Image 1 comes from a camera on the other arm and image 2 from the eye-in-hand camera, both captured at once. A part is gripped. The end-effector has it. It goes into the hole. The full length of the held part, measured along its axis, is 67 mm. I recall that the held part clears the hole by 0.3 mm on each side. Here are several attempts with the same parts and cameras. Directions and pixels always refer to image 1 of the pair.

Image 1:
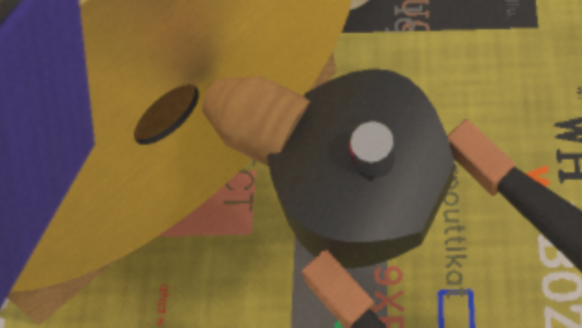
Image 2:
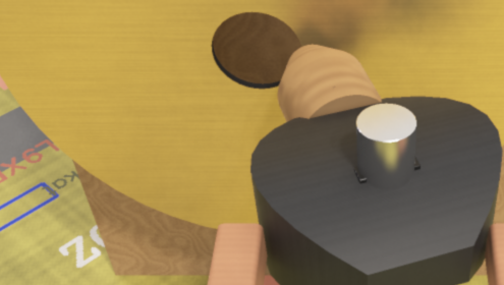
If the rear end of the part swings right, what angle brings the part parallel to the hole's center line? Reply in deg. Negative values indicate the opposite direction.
-20
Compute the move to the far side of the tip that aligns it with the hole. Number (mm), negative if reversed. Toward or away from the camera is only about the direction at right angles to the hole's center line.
-2.2
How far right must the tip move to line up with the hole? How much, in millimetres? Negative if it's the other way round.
-11.9
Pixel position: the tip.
(212, 96)
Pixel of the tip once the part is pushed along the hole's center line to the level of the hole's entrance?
(204, 86)
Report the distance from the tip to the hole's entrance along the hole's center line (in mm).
3.8

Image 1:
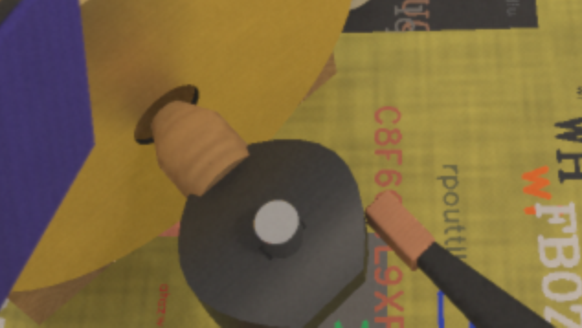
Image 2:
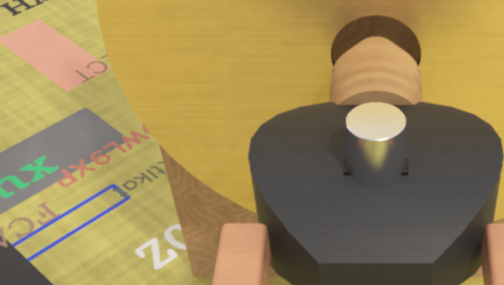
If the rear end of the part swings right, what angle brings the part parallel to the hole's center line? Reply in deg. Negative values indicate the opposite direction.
0
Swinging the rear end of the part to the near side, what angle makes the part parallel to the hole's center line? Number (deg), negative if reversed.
0
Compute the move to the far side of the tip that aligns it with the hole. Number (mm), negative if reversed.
0.0
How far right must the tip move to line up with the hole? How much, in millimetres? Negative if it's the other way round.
0.0
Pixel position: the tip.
(167, 115)
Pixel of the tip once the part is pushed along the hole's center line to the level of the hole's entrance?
(167, 114)
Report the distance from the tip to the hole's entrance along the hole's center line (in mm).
0.1

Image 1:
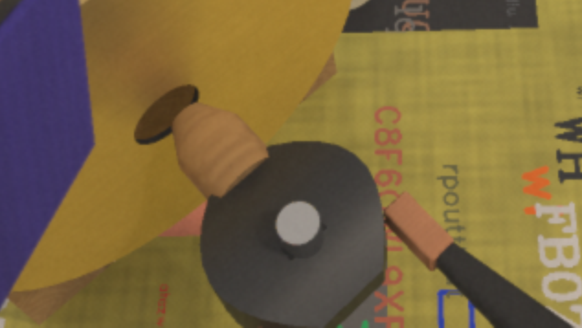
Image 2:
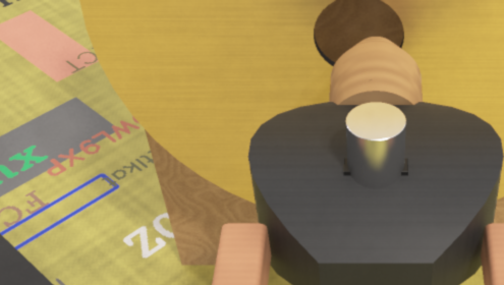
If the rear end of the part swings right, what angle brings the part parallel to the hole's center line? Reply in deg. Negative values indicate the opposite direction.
0
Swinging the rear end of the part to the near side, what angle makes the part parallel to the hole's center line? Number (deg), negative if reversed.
0
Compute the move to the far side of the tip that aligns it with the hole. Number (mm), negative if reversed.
-3.9
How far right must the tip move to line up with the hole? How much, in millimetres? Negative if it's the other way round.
-3.5
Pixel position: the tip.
(187, 117)
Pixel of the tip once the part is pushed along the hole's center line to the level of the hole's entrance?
(181, 110)
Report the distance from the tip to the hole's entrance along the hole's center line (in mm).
2.6
